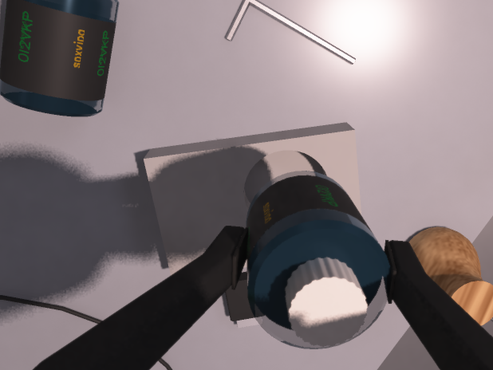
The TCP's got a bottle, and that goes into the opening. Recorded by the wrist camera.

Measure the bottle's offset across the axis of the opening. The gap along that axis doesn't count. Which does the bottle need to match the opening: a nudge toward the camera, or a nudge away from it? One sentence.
It needs a nudge away from the camera.
